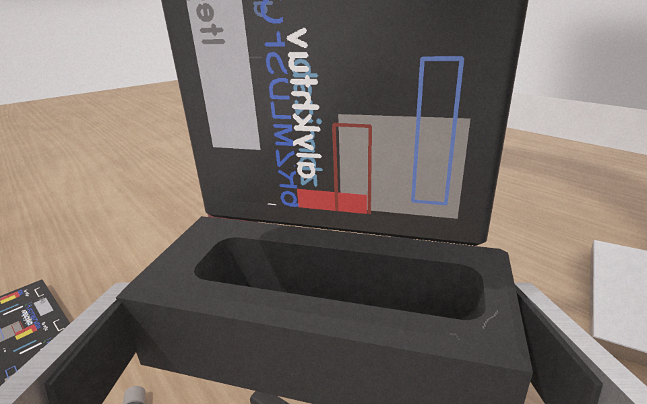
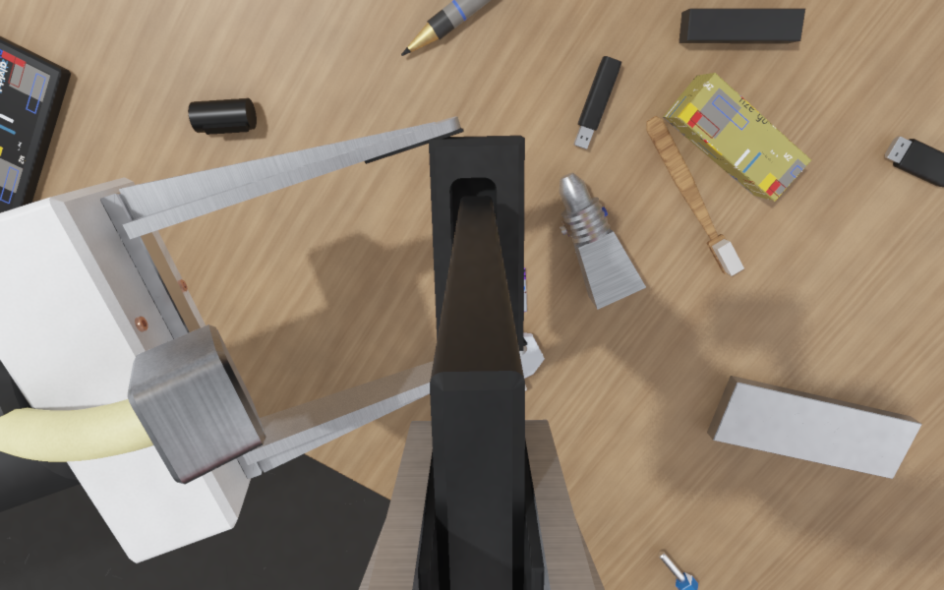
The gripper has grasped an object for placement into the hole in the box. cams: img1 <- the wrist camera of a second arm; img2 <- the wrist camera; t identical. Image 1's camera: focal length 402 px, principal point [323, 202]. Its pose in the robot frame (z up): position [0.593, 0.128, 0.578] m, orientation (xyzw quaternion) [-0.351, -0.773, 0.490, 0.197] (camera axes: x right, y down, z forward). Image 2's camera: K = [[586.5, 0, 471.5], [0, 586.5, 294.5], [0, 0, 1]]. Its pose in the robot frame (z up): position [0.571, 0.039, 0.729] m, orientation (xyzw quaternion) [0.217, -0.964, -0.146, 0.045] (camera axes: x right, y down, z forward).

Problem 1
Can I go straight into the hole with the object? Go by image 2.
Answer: Yes. It's lined up and straight, so slide it straight in.

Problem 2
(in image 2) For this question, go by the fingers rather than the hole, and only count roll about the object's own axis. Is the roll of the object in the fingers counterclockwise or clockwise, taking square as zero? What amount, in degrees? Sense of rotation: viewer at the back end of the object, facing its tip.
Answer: 0°
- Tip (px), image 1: [338, 220]
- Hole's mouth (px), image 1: [332, 271]
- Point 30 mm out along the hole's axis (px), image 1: [325, 128]
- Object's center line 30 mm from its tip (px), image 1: [333, 54]
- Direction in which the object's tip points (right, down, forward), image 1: [0.04, 0.88, 0.47]
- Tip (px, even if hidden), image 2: [477, 274]
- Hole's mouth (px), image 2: [474, 261]
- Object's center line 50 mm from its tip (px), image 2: [478, 327]
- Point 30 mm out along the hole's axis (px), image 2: [474, 285]
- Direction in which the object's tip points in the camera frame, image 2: [0.01, -0.30, 0.95]
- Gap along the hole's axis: 11.7 mm
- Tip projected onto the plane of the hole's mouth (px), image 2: [477, 265]
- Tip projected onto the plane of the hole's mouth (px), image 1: [340, 269]

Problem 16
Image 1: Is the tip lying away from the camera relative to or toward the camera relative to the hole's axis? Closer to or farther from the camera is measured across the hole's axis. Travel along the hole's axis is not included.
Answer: Away
